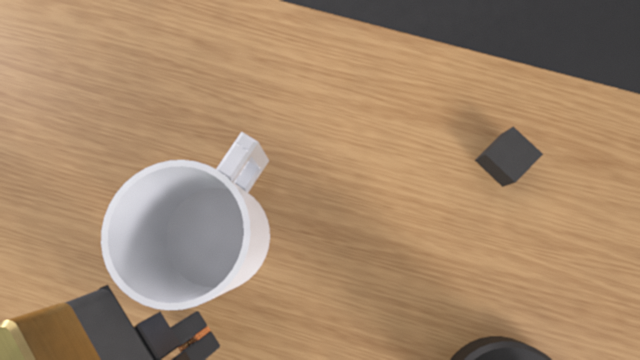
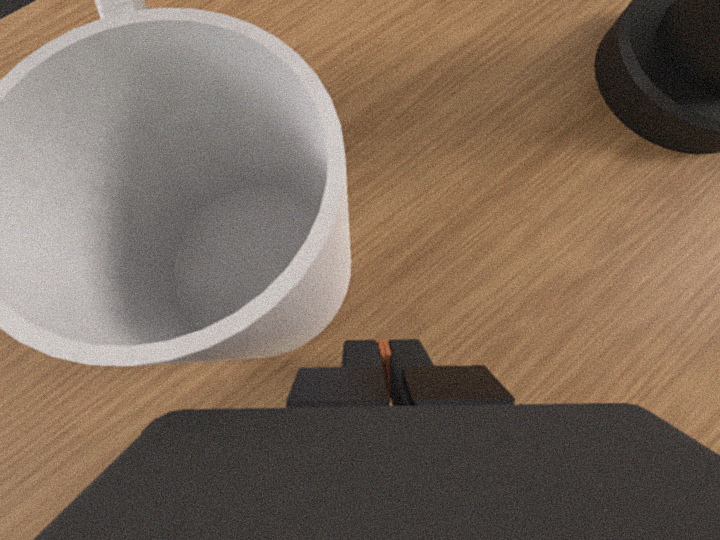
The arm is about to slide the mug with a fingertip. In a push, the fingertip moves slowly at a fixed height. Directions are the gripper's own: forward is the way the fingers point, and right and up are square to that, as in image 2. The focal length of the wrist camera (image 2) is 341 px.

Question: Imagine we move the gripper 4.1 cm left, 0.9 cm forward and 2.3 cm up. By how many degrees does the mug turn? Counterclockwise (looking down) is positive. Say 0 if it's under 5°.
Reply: -16
